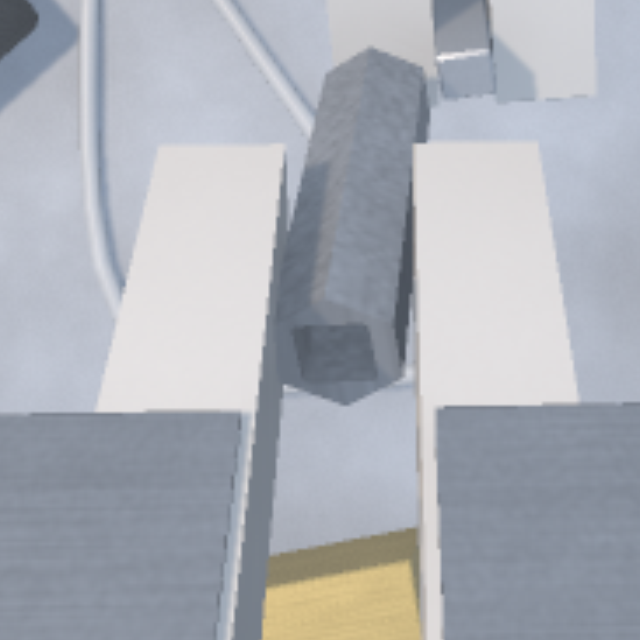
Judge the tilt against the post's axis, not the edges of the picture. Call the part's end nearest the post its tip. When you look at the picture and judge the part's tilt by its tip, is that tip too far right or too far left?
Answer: The tip is too far right.
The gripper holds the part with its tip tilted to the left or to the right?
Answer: The tip is tilted to the right.
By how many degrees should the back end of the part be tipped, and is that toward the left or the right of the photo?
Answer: 5.3°, toward the right.
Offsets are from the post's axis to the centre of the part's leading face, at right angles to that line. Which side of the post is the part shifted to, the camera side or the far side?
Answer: The far side, 1 mm.
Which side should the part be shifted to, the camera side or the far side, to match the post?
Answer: The camera side, 1 mm.
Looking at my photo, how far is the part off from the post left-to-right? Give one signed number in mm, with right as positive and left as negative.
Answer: -10 mm
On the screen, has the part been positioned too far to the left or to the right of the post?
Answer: It has been positioned too far to the left.
